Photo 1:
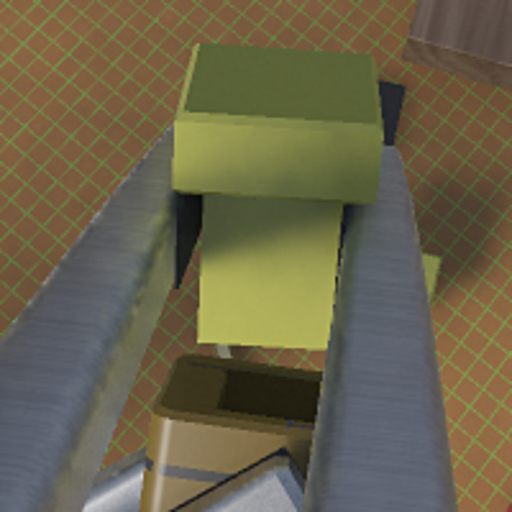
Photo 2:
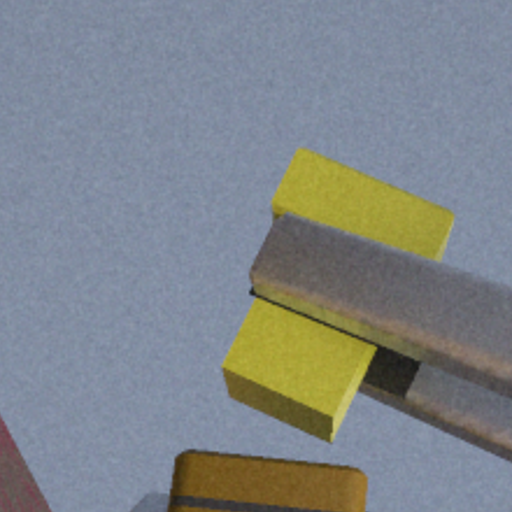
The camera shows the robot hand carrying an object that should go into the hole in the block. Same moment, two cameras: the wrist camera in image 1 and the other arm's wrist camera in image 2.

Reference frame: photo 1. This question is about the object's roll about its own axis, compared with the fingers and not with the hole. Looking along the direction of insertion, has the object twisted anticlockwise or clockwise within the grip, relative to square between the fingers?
anticlockwise
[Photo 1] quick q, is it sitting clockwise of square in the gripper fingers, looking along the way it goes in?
no
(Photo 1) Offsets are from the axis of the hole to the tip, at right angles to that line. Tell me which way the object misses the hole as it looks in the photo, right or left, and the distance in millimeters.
Left, 5.6 millimeters
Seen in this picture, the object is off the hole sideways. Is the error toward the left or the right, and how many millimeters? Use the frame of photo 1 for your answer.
Toward the left, 5.6 mm
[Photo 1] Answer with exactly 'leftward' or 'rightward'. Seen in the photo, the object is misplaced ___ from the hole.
leftward
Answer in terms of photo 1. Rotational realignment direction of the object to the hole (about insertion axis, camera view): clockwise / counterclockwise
clockwise
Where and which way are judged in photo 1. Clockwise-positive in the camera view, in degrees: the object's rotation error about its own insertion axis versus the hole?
-3°
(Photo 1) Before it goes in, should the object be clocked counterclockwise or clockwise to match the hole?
clockwise
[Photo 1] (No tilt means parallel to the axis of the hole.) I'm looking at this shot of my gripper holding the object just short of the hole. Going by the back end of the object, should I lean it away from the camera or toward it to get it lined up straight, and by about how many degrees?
Away from the camera, 19°
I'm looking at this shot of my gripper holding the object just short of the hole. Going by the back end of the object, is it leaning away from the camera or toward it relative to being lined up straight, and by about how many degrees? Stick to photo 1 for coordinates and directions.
Toward the camera, 19°
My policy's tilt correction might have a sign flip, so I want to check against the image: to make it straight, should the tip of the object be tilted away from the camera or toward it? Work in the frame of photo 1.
The tip should be tilted toward the camera.
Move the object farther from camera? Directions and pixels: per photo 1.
No
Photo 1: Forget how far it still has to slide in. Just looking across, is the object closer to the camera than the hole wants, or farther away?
farther away
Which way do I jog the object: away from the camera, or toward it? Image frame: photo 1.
toward
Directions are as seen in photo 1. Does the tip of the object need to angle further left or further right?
Further left
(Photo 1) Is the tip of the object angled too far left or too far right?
Too far right
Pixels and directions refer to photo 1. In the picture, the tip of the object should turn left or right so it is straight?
left
